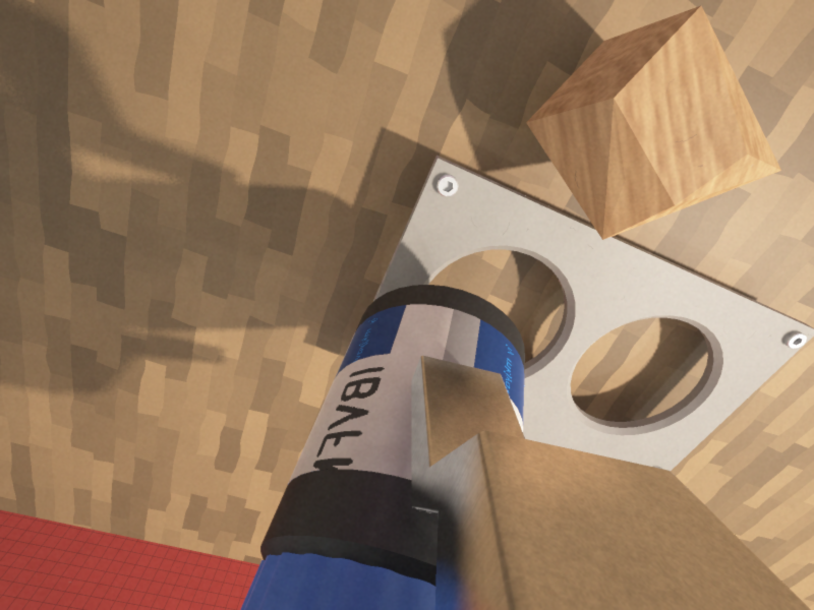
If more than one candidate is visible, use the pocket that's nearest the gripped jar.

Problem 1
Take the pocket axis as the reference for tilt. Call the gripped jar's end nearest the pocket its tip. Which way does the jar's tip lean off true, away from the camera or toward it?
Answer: Toward
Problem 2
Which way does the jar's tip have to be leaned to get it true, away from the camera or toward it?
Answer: Away
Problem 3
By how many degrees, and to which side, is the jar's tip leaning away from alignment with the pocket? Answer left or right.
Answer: 16 degrees, right
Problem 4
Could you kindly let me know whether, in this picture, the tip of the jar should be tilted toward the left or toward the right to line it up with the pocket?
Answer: The tip should be tilted toward the left.
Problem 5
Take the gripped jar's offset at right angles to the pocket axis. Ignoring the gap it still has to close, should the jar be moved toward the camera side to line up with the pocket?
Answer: No
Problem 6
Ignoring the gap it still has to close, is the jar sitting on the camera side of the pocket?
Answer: Yes
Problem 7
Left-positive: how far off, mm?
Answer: 17.1 mm
